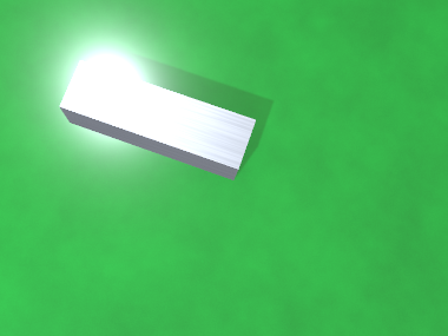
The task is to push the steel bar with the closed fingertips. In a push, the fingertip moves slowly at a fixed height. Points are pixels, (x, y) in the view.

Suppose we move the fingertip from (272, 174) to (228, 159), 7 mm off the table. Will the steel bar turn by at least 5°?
No.
